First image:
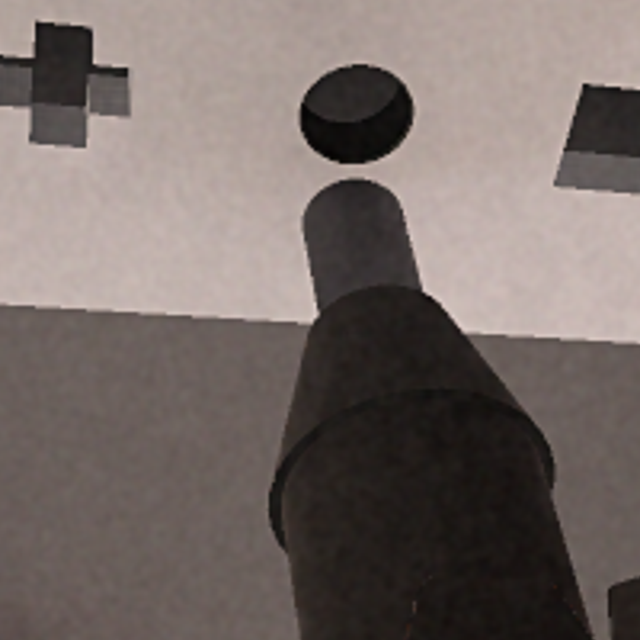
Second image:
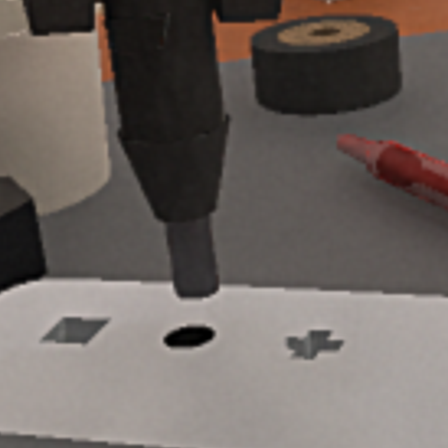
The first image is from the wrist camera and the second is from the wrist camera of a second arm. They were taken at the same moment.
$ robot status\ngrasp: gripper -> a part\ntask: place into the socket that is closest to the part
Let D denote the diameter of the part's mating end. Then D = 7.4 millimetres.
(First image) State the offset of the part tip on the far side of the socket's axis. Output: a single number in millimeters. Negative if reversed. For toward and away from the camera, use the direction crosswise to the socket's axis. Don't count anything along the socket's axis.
5
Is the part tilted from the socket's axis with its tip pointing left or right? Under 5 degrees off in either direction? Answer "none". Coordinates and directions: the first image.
none
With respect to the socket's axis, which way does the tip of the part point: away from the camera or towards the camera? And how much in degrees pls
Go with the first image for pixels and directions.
towards, 1.4 degrees
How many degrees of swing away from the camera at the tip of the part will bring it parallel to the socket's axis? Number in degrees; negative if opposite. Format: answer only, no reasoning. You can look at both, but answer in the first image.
1.4
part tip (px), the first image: (352, 218)
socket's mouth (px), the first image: (356, 115)
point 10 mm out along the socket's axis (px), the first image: (375, 195)
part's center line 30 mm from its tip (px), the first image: (419, 520)
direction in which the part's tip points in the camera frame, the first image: [-0.20, -0.70, 0.69]
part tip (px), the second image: (197, 291)
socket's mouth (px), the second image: (189, 336)
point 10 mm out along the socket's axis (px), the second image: (180, 280)
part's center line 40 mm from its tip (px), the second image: (163, 50)
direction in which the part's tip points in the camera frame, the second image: [0.08, 0.88, 0.48]
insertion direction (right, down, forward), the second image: [0.07, 0.86, 0.50]
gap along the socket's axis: 6 mm
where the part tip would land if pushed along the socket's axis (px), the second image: (202, 323)
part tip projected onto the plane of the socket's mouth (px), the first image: (342, 172)
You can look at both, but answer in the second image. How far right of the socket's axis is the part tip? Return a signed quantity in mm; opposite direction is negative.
2
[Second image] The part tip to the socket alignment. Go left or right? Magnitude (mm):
left, 2 mm
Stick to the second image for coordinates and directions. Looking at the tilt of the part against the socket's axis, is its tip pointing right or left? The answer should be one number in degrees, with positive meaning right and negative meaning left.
0.2
